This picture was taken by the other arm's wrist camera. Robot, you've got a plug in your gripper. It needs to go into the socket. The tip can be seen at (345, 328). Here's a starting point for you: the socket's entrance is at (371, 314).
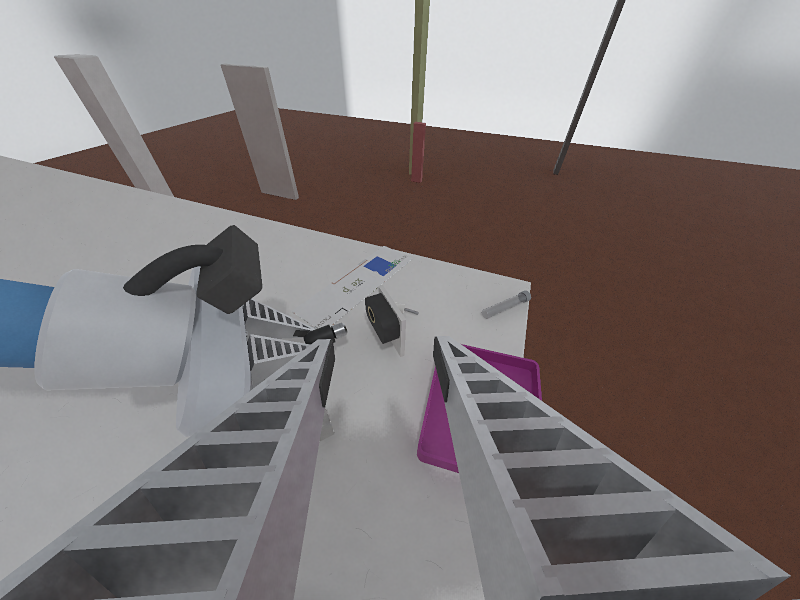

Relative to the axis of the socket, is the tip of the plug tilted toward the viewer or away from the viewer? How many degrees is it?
2 degrees toward

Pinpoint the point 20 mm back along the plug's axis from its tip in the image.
(326, 335)

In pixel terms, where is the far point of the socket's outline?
(370, 315)

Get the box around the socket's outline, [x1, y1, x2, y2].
[368, 308, 374, 321]

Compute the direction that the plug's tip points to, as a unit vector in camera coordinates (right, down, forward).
[0.89, -0.33, 0.30]

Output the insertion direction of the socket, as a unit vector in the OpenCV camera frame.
[0.90, -0.29, 0.33]

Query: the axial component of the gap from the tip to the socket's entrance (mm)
28.8

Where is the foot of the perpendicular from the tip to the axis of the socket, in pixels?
(344, 323)

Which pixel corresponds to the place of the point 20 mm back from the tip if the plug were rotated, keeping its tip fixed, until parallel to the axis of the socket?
(326, 334)

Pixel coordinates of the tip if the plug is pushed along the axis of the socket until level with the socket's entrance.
(372, 318)
